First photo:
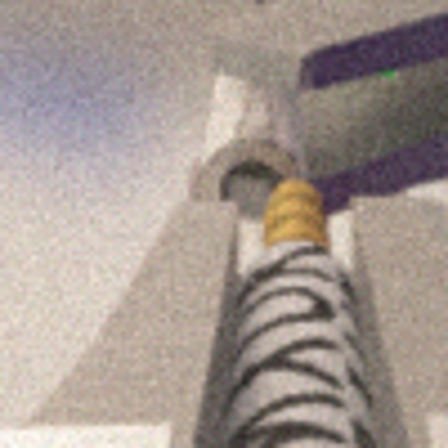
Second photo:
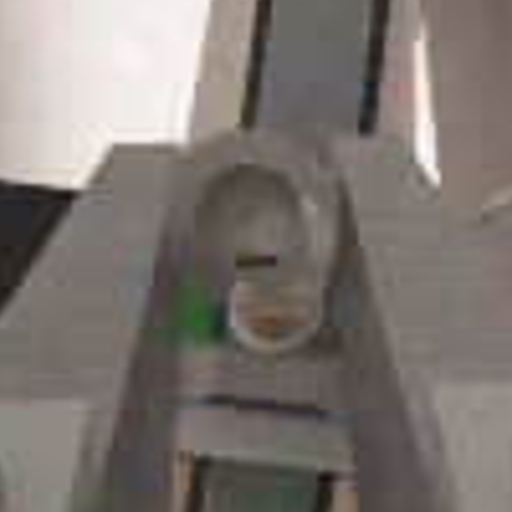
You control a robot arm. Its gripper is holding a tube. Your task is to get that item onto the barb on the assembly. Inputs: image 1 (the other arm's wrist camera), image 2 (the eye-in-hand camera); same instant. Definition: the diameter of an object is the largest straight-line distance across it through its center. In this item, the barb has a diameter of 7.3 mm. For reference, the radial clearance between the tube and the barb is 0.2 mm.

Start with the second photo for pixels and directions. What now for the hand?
Shift the tube 5.1 mm down in the image. Then guide it straight on.
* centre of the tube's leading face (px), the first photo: [251, 191]
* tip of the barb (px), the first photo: [295, 204]
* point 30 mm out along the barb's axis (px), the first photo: [293, 136]
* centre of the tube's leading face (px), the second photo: [272, 252]
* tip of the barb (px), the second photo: [272, 304]
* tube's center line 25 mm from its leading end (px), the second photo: [263, 238]
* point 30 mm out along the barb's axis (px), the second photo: [268, 299]
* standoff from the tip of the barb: 3.4 mm
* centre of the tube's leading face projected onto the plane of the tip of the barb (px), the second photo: [273, 254]
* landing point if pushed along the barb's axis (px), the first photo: [250, 200]

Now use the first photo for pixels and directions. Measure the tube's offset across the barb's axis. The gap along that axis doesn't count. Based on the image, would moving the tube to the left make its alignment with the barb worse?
Yes

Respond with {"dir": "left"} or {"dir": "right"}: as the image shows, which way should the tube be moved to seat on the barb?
{"dir": "right"}
